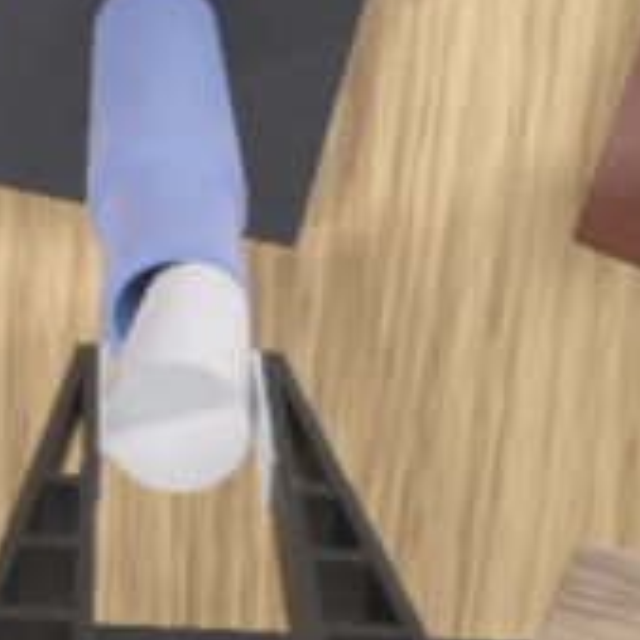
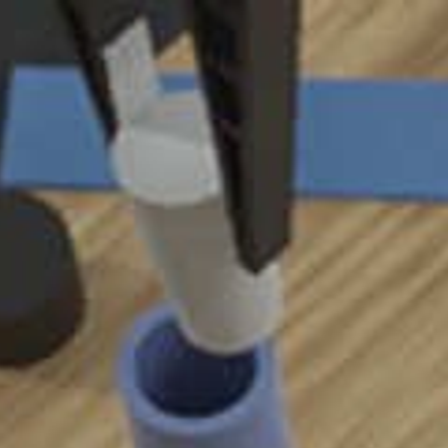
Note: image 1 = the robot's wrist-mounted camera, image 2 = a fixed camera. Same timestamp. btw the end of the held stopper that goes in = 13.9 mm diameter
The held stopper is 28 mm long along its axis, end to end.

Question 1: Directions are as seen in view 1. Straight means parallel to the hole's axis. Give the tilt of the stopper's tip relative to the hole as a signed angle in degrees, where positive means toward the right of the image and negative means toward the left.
+6.2°

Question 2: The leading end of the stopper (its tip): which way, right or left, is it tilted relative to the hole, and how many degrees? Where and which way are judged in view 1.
Right, 6.2°

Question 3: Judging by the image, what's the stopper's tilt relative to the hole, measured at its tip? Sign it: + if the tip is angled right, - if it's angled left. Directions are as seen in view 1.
6.2°

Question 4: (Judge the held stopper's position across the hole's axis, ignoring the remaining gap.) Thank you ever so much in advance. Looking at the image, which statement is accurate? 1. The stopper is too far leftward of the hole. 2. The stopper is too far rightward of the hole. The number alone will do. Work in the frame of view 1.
2

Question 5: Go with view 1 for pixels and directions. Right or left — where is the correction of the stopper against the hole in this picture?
Left

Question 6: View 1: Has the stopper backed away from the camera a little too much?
No

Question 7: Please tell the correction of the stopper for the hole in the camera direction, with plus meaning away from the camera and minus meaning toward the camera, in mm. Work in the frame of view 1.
+4.4 mm
